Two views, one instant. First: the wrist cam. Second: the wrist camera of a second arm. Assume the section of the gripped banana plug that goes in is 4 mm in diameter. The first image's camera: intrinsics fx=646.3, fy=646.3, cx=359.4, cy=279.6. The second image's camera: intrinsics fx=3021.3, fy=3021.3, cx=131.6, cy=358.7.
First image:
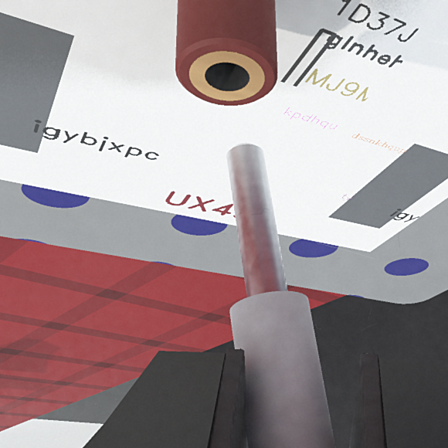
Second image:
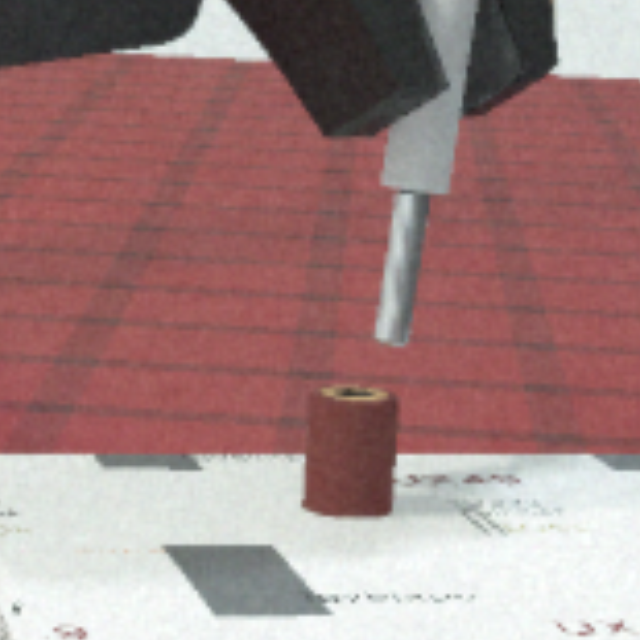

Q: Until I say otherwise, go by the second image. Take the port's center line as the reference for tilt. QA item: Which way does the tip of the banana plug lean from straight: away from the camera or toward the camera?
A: The tip leans 4.7° toward the camera.
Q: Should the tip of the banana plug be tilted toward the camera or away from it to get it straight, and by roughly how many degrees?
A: Away from the camera, 4.7°
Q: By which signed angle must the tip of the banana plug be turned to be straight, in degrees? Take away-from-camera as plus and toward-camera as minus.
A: +4.7°
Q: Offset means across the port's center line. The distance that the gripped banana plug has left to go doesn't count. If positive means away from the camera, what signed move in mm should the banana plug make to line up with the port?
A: +2.1 mm
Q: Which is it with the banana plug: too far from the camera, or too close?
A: Too close to the camera, 2.1 mm.
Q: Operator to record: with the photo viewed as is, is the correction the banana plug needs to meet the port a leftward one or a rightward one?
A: Leftward
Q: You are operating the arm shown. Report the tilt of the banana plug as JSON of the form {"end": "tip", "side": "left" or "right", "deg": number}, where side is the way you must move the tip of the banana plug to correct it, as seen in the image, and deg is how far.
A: {"end": "tip", "side": "right", "deg": 5.2}
